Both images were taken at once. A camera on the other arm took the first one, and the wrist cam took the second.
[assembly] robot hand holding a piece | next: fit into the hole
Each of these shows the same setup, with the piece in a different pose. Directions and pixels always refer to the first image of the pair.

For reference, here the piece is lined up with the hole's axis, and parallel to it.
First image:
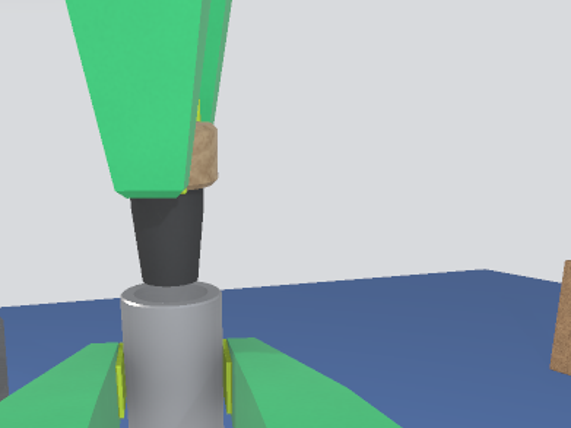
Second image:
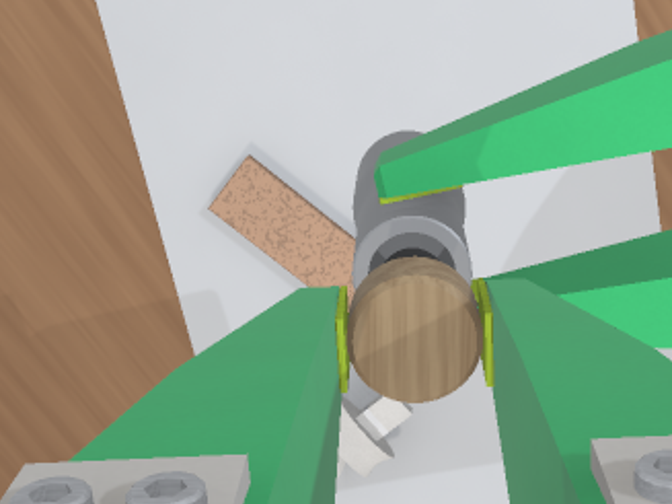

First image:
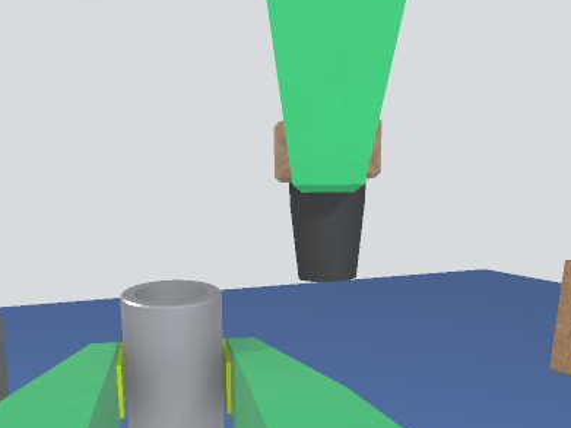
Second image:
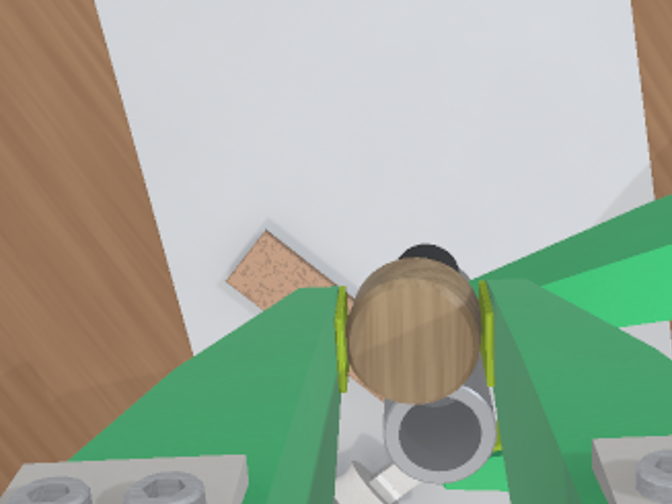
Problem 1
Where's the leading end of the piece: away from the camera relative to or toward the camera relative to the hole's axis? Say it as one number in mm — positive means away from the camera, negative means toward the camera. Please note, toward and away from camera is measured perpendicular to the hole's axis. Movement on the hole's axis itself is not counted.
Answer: -1.0
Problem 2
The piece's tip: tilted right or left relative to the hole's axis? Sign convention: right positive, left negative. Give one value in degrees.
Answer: 1.7
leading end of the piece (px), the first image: (327, 277)

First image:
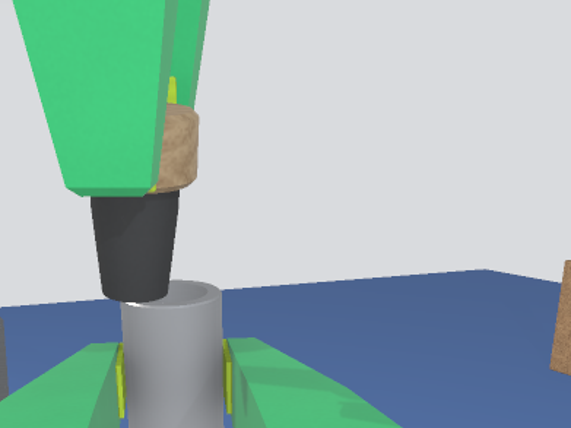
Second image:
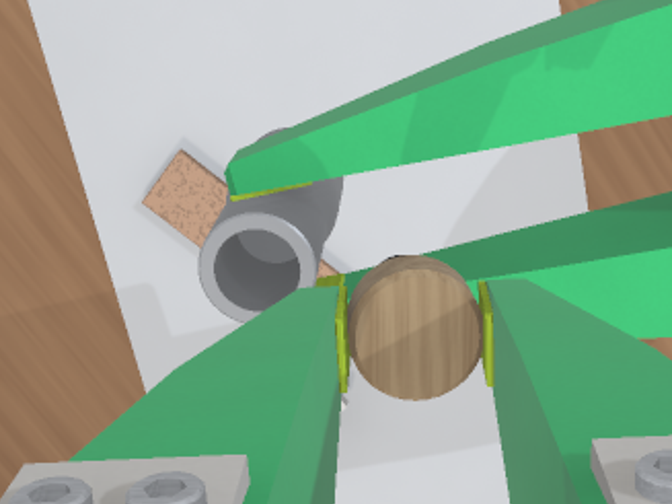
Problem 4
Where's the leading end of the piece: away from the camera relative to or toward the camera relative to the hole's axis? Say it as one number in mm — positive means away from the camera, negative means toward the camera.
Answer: -25.2
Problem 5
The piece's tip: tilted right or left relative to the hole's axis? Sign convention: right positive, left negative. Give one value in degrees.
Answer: -3.1
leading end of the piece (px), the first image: (135, 291)

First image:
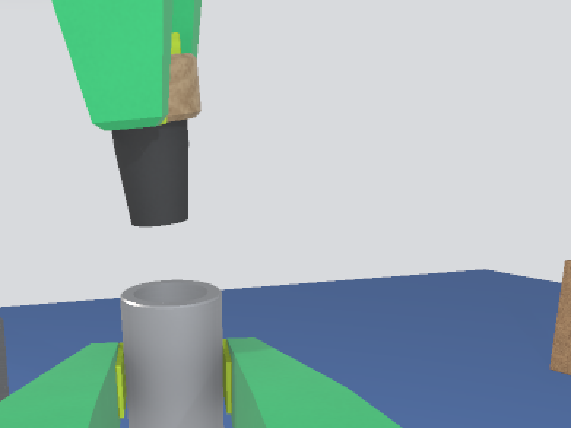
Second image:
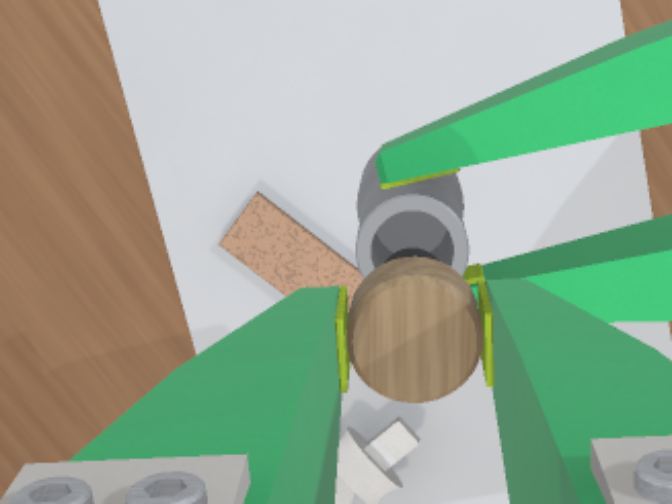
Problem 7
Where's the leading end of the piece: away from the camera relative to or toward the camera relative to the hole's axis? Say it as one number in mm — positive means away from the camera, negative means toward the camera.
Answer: 0.6
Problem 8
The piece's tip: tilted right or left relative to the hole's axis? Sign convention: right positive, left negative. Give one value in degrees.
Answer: 3.8
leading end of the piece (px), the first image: (159, 221)
